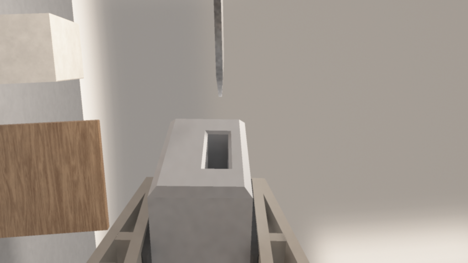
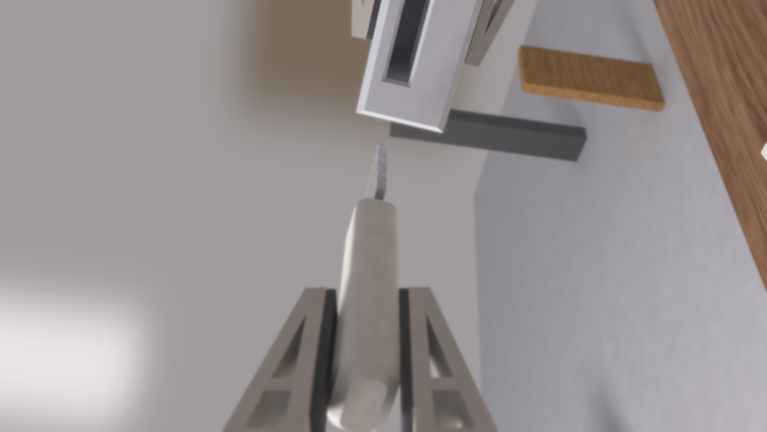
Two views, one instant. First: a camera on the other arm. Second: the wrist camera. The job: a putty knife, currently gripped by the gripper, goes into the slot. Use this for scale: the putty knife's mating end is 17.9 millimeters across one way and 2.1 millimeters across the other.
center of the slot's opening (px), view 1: [217, 147]
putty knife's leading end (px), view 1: [220, 89]
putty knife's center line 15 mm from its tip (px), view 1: [219, 45]
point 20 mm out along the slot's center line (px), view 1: [217, 76]
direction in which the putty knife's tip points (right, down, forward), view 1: [0.01, 0.88, 0.47]
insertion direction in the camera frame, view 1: [-0.02, 0.92, 0.40]
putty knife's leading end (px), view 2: [374, 165]
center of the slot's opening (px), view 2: [407, 40]
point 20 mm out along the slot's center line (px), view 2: [404, 69]
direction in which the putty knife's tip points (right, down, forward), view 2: [0.01, -0.47, 0.88]
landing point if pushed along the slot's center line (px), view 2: [376, 154]
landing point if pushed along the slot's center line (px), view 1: [220, 106]

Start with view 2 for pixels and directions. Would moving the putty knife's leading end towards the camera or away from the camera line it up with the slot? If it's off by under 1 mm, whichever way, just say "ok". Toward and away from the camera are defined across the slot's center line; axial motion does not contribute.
towards

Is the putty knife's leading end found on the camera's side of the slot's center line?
no

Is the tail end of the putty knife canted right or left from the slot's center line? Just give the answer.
right

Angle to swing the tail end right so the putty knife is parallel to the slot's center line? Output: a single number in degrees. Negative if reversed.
-2

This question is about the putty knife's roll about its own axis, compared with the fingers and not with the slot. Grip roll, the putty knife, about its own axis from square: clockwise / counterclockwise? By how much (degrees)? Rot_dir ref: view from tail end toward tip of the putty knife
15° clockwise

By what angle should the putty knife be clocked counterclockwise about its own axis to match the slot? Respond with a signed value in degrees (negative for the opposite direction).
1

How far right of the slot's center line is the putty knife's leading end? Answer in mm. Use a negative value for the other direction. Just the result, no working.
-4.3

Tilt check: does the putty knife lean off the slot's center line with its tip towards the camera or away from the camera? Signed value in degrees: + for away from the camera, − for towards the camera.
4

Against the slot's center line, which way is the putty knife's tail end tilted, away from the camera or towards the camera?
towards

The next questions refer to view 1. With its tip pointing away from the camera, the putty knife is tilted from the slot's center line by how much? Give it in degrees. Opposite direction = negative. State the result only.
4

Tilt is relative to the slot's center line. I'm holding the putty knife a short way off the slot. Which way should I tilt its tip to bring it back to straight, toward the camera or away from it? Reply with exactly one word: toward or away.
toward

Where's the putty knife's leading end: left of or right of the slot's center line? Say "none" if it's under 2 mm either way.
none
